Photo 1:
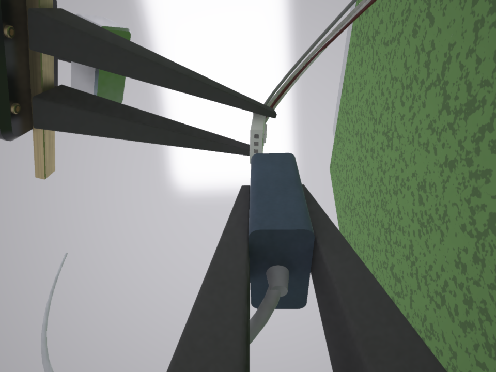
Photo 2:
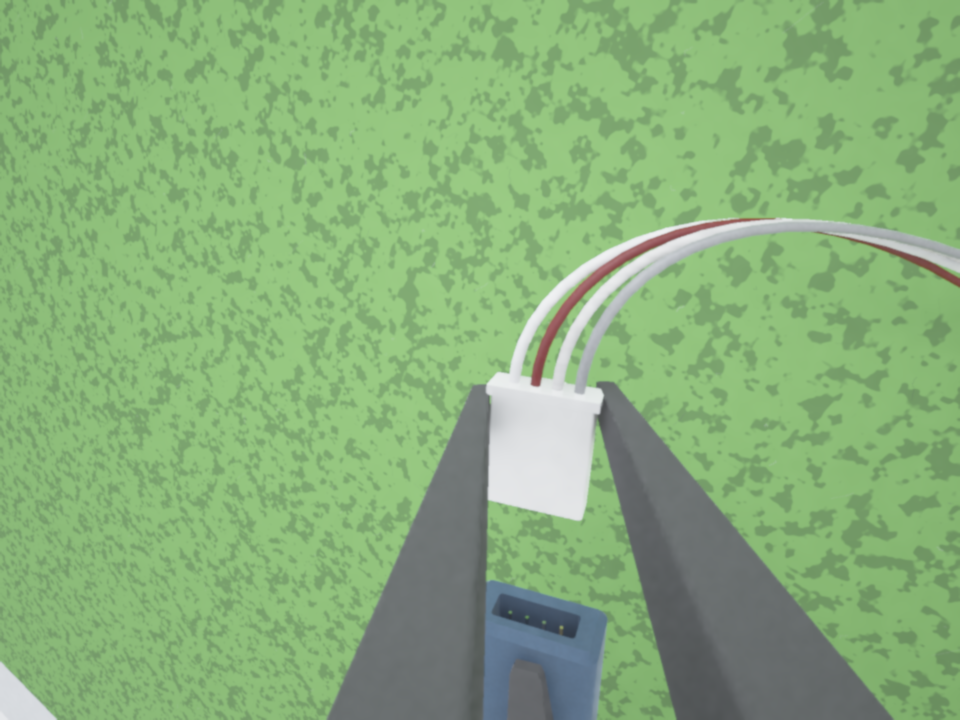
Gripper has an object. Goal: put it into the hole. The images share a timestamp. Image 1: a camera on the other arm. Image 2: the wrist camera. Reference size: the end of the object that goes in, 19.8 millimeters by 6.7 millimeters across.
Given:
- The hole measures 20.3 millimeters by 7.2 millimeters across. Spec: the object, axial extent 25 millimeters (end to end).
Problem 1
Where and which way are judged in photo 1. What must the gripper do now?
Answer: Tilt the object's tail end 4 degrees left, pivoting on its leading end. Turn it 3 degrees clockwise, as seen from its tail end. Shift the object 6.0 mm right and 0.5 mm farther from the camera. Then guide it straight in.
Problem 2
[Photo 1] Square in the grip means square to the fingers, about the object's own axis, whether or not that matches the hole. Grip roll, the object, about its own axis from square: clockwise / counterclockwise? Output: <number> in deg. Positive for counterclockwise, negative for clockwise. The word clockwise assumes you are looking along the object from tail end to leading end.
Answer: -16
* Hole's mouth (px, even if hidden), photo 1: (270, 186)
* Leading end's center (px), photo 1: (256, 147)
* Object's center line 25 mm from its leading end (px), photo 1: (258, 128)
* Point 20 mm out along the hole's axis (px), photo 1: (269, 163)
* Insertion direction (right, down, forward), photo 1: [-0.02, 0.53, -0.84]
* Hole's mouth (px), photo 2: (535, 614)
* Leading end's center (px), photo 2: (535, 501)
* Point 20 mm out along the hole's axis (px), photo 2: (538, 547)
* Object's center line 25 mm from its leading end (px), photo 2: (546, 388)
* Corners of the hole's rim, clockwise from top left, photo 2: (500, 592), (581, 615), (574, 639), (490, 614)
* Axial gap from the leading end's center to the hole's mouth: 36.3 mm
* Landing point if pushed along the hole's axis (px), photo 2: (529, 634)
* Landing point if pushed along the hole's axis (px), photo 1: (256, 185)
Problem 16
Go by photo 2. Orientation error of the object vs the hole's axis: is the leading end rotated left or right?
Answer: Left
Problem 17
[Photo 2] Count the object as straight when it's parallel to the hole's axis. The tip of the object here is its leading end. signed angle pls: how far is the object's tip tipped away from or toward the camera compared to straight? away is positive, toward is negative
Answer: -3°
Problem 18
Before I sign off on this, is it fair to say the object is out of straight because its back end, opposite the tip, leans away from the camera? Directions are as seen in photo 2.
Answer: Yes
